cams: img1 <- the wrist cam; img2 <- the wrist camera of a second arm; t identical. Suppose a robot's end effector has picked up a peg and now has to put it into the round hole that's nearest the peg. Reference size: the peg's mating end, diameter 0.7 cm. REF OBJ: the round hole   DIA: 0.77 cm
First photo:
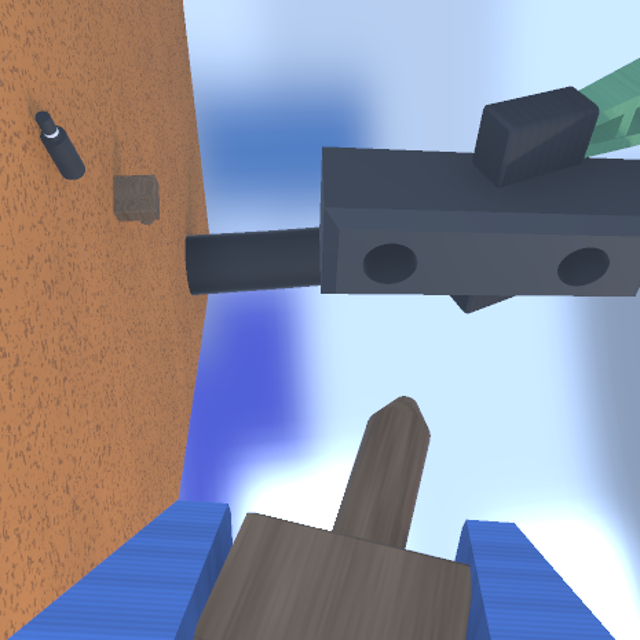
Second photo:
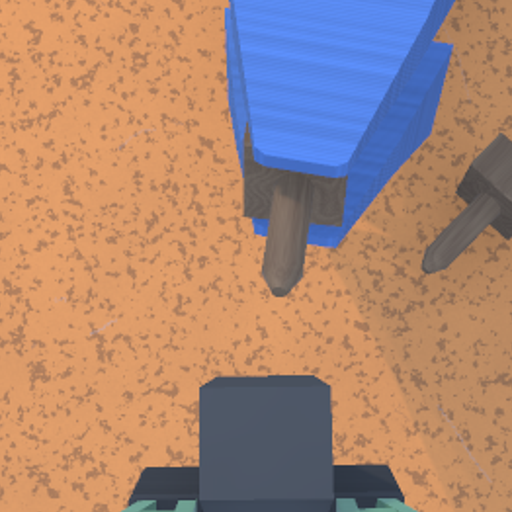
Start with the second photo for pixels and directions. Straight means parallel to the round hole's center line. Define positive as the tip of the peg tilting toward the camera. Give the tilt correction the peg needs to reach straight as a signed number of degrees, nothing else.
-18
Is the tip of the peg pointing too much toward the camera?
Yes
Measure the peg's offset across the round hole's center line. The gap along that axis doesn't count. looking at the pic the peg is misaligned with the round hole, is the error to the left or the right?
to the right
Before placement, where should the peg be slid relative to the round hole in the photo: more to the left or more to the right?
It should be slid more to the left.
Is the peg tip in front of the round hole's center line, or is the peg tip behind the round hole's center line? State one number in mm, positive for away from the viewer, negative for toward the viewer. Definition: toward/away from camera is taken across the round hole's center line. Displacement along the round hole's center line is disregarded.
1
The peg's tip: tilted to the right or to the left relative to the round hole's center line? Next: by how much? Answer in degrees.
Left, 7 deg
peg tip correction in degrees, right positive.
7
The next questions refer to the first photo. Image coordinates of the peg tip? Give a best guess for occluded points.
(406, 404)
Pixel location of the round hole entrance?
(390, 264)
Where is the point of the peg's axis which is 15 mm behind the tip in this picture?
(375, 514)
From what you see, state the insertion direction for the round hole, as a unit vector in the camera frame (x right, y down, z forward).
[-0.10, -0.73, 0.68]
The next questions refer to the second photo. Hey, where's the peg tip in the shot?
(279, 292)
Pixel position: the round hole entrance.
(265, 443)
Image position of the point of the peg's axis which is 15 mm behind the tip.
(289, 224)
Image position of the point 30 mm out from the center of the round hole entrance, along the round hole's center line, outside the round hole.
(263, 267)
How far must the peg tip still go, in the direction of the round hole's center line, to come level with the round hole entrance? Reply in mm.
26 mm
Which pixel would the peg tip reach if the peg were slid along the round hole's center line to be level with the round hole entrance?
(281, 443)
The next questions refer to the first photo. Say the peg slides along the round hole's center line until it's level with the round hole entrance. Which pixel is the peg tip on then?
(387, 250)
